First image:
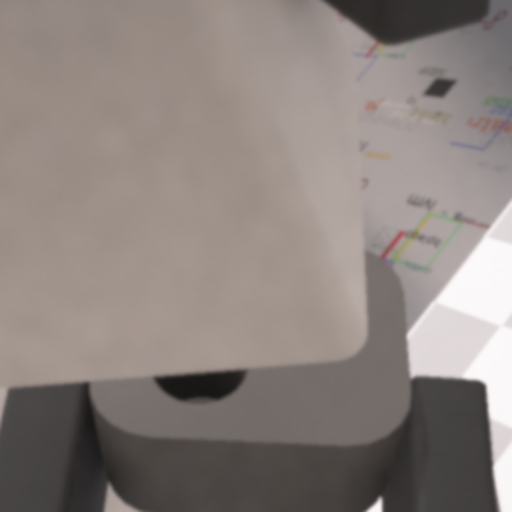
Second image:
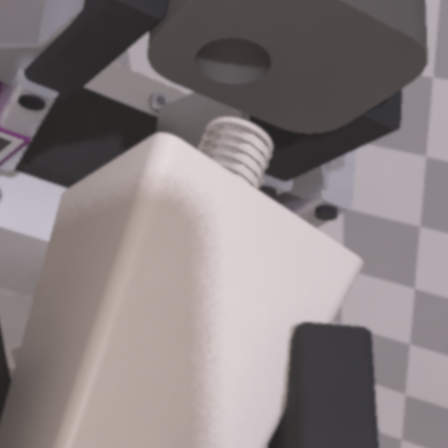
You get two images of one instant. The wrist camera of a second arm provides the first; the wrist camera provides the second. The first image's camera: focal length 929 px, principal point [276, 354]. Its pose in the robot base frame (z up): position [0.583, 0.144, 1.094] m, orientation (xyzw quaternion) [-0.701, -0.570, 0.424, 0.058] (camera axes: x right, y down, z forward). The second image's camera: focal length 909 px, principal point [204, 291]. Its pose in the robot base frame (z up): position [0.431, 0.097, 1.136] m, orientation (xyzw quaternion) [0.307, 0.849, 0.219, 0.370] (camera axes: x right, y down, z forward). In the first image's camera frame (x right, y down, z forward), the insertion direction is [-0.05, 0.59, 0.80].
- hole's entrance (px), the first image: [199, 363]
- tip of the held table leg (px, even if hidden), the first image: [218, 299]
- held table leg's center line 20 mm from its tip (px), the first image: [159, 173]
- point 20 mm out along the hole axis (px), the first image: [196, 237]
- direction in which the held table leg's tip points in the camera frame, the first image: [0.19, 0.47, 0.86]
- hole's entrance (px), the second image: [233, 61]
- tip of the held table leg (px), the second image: [240, 136]
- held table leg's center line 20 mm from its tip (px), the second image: [192, 260]
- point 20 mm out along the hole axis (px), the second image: [226, 185]
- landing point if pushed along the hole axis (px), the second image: [244, 68]
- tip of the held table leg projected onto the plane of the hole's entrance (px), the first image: [218, 365]

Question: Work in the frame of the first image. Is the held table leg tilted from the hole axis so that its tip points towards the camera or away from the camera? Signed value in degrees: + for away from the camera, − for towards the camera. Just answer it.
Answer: 8

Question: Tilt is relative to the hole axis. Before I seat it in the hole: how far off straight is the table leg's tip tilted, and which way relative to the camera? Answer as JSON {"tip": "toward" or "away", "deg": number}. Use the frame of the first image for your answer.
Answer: {"tip": "away", "deg": 8}

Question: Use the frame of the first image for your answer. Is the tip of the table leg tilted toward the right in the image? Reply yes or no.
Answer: yes

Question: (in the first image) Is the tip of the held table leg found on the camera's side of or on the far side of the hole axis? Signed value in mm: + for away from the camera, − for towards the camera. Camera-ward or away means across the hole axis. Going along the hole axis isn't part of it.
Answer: 0

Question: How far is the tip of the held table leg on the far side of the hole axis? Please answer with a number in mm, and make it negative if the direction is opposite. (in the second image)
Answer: 1

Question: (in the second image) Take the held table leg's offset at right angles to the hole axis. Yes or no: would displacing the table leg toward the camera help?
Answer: Yes

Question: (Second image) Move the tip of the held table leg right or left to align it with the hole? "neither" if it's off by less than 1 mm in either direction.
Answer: left

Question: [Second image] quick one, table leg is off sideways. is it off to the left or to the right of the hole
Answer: to the right
